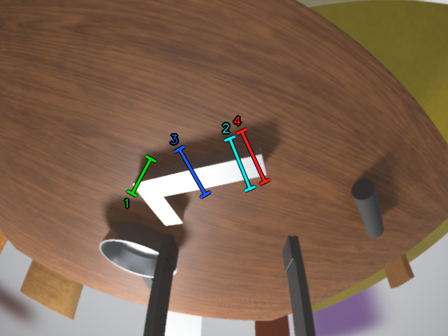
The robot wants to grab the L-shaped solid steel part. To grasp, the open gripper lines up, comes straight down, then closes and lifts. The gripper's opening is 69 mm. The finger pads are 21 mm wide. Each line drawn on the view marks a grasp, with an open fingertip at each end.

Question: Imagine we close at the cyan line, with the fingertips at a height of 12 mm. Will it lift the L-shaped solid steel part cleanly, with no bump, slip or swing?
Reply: No.
